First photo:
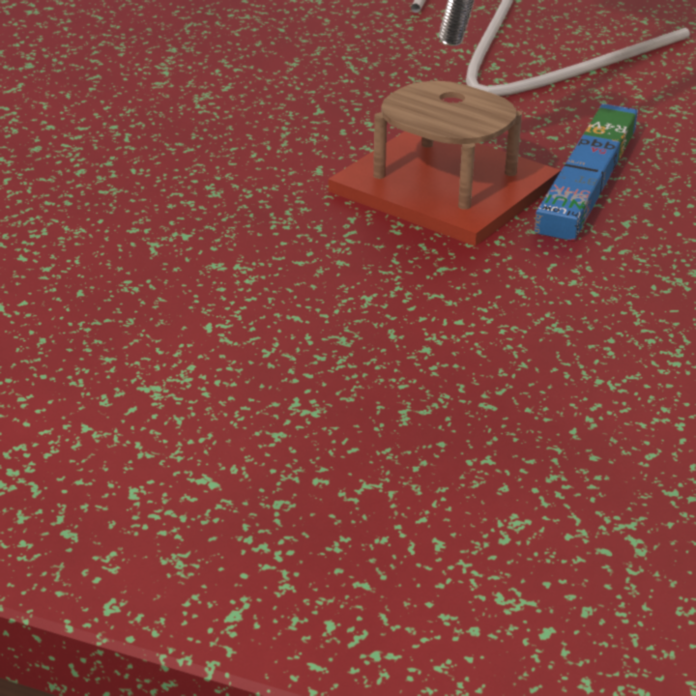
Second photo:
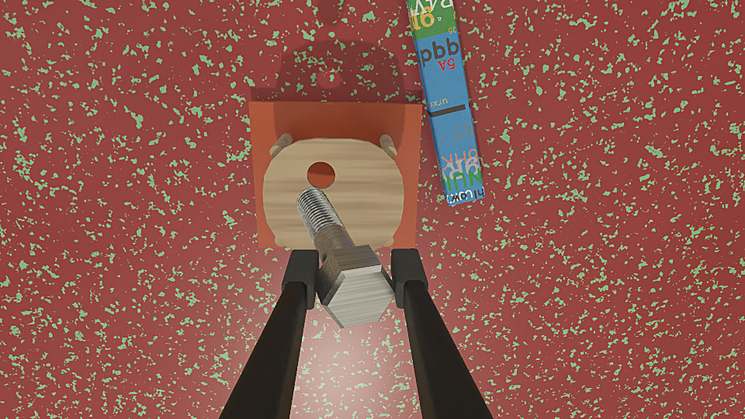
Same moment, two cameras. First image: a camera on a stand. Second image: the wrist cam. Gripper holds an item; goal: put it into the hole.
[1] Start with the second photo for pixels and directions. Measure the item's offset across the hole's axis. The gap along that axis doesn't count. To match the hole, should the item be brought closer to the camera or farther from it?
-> Closer

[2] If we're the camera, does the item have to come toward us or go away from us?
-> toward us

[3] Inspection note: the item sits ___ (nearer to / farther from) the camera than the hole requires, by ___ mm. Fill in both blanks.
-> Farther from, 1.9 mm

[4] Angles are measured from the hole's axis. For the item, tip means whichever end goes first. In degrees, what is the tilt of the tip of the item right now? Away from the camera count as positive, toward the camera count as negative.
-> -3°

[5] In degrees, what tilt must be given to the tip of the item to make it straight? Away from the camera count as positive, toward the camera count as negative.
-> +3°

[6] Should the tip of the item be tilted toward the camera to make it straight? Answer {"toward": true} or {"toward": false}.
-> {"toward": false}

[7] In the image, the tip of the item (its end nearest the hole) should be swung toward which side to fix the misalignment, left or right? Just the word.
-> right

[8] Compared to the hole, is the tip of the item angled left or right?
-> Left.

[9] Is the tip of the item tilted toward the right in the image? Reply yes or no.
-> no

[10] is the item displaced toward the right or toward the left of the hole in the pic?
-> toward the left

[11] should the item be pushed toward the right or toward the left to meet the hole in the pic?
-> toward the right
